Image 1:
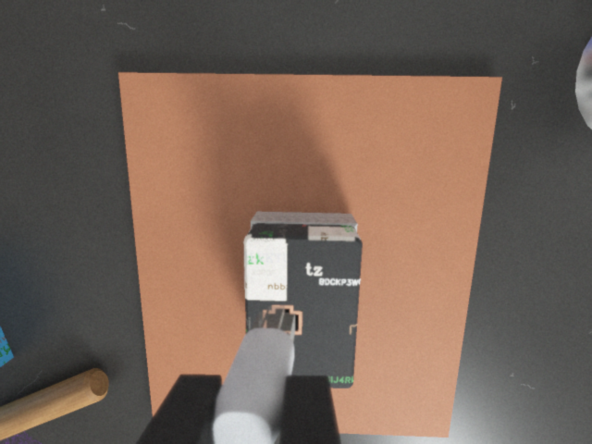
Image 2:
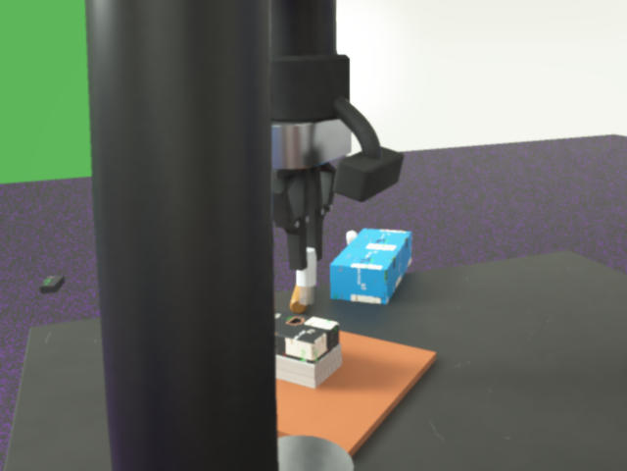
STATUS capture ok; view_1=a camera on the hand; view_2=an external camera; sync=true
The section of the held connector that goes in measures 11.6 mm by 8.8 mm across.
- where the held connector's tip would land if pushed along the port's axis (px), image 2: [306, 323]
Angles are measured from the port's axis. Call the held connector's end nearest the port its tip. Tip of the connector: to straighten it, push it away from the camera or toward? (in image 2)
Away
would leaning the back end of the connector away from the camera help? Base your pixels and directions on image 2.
no
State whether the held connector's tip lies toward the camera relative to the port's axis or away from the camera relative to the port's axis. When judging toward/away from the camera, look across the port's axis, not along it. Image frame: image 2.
toward
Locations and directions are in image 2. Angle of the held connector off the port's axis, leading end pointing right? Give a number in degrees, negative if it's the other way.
-2
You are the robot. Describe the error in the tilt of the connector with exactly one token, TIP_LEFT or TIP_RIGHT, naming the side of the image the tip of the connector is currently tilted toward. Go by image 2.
TIP_LEFT
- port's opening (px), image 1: [282, 322]
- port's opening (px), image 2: [295, 320]
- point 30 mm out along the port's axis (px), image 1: [275, 376]
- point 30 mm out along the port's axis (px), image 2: [294, 286]
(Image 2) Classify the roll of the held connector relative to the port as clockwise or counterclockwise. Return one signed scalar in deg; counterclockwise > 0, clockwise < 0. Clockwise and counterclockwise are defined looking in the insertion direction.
+2
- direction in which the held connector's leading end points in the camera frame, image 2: [-0.01, 0.97, 0.23]
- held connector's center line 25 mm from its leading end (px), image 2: [306, 272]
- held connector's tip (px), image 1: [277, 321]
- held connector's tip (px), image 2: [306, 302]
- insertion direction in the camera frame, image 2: [0.02, 0.96, 0.28]
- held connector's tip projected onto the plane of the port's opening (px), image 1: [281, 296]
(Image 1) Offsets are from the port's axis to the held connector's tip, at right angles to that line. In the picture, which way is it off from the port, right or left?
left
